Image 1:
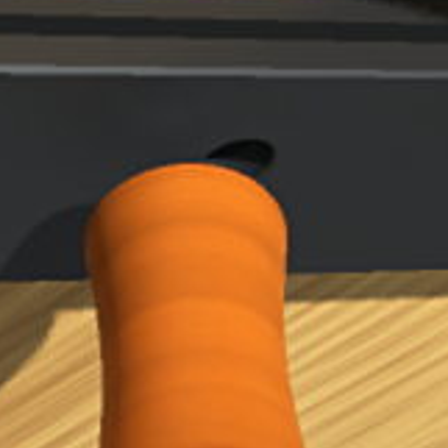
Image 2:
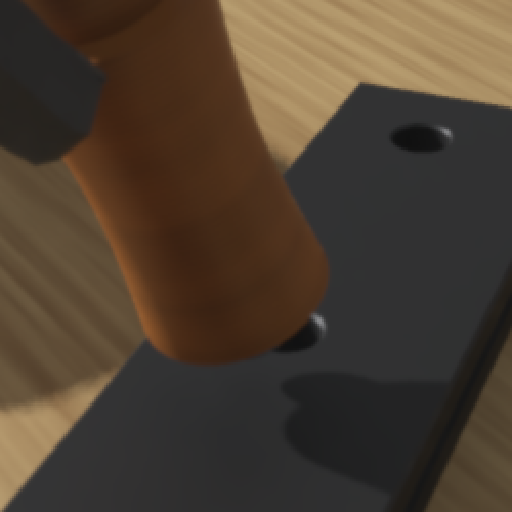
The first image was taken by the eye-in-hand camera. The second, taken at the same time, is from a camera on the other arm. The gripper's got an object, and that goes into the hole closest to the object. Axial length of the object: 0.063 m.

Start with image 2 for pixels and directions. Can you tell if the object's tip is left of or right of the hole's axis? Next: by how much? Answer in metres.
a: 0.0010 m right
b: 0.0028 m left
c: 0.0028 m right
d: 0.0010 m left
b

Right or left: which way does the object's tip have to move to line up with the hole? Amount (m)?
0.0028 m right

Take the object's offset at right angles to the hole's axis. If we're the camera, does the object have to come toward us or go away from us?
away from us

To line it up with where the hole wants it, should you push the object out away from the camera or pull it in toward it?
Push out

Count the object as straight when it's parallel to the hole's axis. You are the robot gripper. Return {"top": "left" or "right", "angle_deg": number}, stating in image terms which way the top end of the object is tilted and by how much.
{"top": "left", "angle_deg": 15.6}

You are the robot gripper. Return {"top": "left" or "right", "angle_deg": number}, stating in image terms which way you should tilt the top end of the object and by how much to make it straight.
{"top": "right", "angle_deg": 15.6}

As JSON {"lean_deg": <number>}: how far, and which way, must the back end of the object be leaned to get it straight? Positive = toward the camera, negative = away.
{"lean_deg": -10.5}

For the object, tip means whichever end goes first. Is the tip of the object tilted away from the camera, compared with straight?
Yes
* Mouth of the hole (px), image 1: x=236, y=166
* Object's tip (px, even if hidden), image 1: x=181, y=198
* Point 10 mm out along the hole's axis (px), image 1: x=267, y=260
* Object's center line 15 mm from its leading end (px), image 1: x=190, y=322
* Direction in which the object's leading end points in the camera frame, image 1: [0.02, -0.75, 0.66]
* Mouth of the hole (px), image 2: x=286, y=329
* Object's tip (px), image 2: x=255, y=334
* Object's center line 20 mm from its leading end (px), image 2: x=174, y=163
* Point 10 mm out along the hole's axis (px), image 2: x=282, y=237
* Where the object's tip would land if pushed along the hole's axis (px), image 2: x=257, y=367
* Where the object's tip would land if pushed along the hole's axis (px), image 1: x=171, y=164

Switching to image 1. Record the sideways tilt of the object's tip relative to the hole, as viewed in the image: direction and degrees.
Right, 8.3°

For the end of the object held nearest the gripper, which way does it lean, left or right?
left
